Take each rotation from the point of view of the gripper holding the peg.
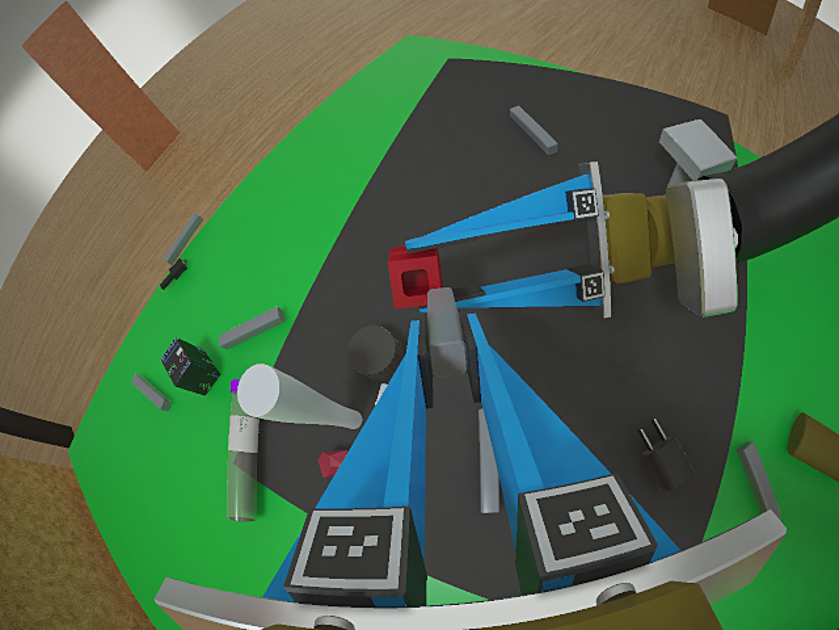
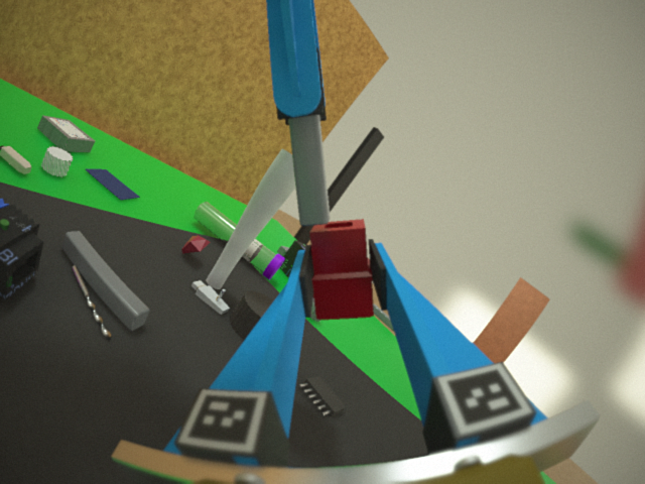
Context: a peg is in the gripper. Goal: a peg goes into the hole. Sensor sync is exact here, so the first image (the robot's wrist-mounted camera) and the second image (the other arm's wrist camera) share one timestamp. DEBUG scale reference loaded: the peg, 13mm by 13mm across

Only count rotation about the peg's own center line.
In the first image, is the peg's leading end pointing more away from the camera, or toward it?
away
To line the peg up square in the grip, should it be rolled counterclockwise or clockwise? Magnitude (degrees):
0 degrees
